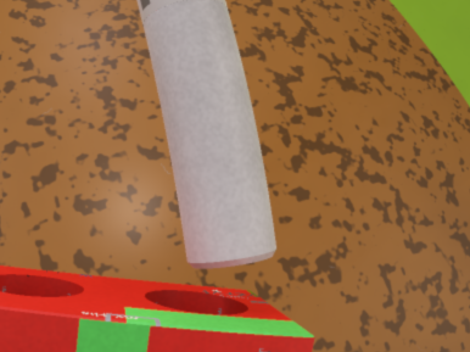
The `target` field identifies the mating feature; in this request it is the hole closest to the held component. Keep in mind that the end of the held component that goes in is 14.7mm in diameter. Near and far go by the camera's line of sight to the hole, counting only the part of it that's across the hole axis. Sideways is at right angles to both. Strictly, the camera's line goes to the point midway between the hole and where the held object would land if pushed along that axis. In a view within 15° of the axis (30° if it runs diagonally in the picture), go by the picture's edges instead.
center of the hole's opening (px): (196, 301)
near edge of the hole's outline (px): (193, 312)
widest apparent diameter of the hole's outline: 104 px
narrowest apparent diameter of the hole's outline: 21 px
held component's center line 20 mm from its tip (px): (212, 137)
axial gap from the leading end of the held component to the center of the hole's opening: 7.9 mm
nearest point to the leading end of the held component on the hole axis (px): (202, 255)
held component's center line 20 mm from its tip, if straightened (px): (244, 136)
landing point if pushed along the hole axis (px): (225, 308)
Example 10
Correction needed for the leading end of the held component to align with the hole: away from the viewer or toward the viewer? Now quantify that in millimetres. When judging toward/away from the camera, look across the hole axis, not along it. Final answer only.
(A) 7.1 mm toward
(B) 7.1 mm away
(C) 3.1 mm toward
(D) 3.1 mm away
D
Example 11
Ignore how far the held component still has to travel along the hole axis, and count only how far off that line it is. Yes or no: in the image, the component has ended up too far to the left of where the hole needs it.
No
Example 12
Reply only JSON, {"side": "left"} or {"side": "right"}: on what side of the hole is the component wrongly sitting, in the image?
{"side": "right"}
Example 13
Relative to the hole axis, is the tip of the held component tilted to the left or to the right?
right
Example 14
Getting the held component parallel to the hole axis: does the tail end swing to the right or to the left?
right
